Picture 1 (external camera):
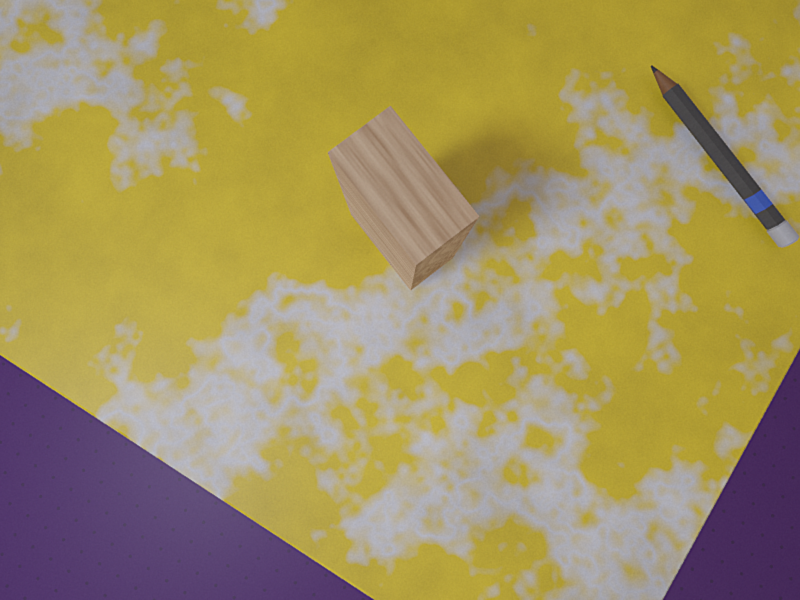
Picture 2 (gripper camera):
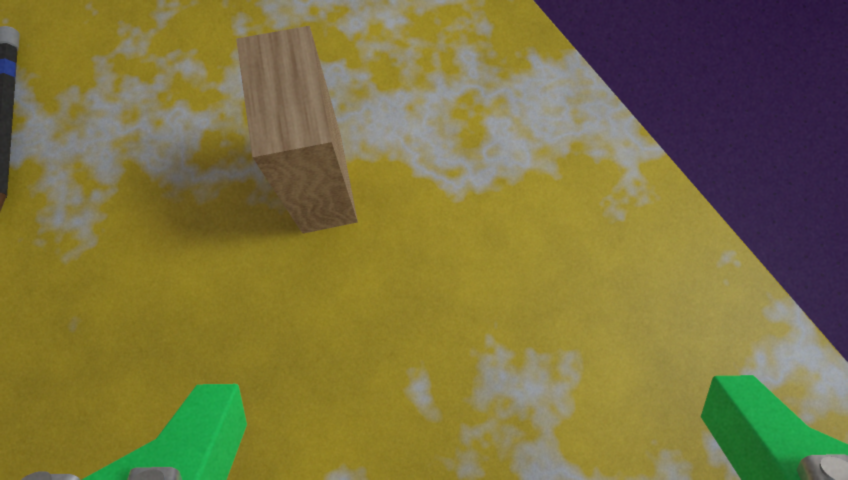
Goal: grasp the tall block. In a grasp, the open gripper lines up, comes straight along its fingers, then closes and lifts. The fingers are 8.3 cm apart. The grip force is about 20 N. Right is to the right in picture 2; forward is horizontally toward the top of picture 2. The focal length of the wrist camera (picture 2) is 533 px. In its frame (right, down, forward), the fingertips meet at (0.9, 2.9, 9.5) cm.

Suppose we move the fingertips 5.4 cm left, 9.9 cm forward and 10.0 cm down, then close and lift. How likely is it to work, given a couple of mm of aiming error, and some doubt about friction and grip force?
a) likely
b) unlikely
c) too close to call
a

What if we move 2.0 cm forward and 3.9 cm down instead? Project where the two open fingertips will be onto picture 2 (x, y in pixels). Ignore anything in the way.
(298, 326) and (617, 321)

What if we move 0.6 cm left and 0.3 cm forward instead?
(209, 389) and (669, 382)

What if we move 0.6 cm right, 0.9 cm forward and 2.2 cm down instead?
(307, 363) and (677, 357)
